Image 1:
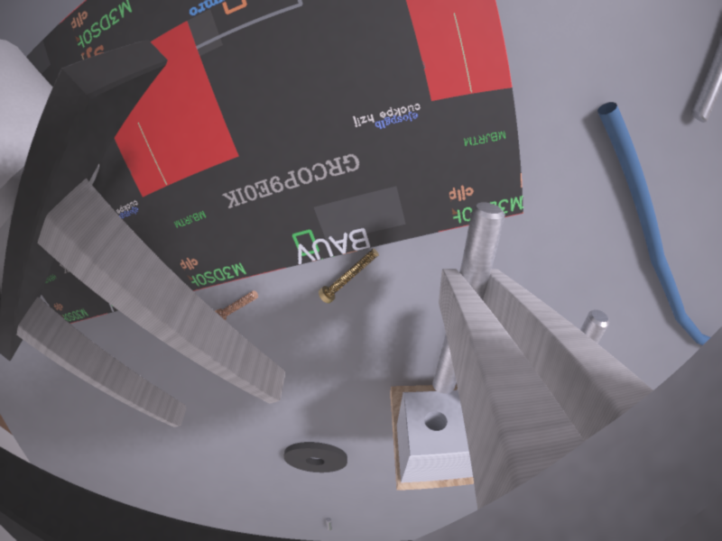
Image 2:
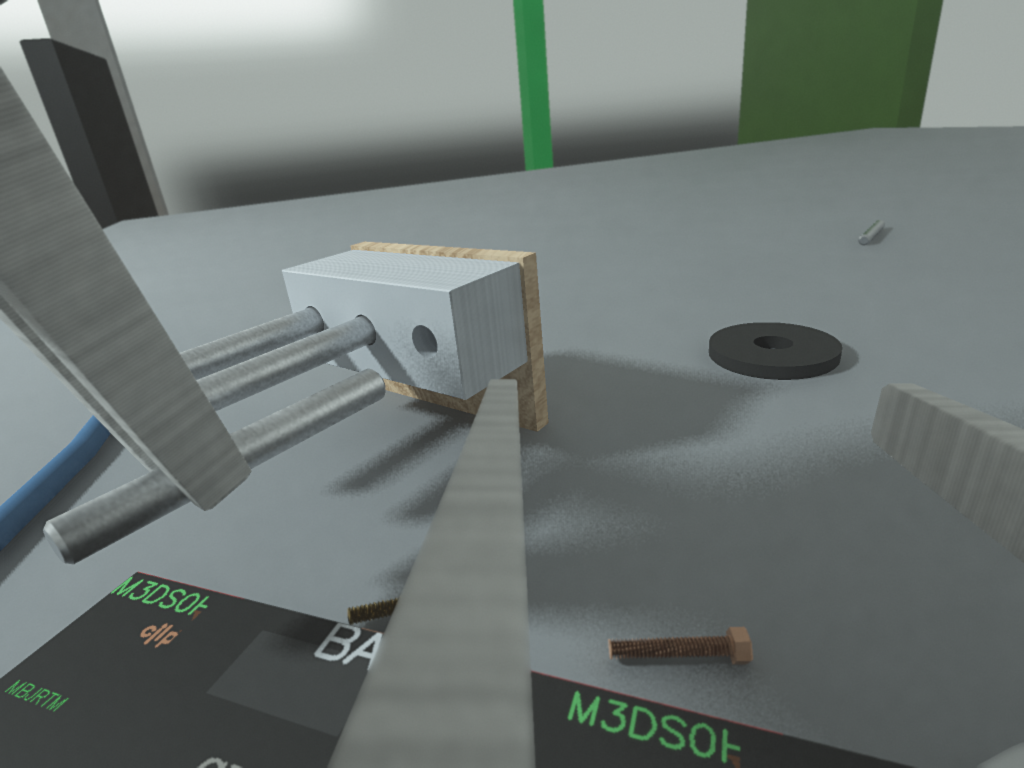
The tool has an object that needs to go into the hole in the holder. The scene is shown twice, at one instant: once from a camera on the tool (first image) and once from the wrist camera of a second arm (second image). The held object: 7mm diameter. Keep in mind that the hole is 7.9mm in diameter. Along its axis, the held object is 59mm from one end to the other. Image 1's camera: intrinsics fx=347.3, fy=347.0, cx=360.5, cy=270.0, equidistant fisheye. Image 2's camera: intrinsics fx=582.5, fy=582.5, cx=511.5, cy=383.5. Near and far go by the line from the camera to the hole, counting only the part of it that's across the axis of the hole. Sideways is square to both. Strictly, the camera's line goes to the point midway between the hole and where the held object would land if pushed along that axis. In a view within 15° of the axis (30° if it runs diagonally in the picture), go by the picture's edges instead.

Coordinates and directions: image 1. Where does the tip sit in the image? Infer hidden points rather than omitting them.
[443, 385]

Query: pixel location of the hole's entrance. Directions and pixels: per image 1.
[435, 420]

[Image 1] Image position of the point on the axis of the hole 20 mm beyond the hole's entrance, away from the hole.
[447, 386]

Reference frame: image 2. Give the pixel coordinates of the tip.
[376, 382]

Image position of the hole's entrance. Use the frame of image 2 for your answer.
[424, 341]

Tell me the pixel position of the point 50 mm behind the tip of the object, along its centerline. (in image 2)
[122, 511]

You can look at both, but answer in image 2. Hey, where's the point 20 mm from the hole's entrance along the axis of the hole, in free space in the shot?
[355, 374]

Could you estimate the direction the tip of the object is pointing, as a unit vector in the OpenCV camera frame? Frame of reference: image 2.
[0.59, -0.38, 0.71]

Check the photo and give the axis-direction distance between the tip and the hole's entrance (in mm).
15.1 mm

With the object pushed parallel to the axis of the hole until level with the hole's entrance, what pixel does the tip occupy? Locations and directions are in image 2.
[426, 357]

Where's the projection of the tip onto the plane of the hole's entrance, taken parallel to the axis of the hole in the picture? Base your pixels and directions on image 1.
[434, 411]

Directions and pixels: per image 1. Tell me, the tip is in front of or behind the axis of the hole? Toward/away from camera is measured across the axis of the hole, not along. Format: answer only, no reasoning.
Behind

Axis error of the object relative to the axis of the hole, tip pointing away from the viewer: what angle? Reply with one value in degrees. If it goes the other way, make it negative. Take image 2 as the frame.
0

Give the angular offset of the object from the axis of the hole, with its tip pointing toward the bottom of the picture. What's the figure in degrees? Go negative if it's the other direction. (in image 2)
0
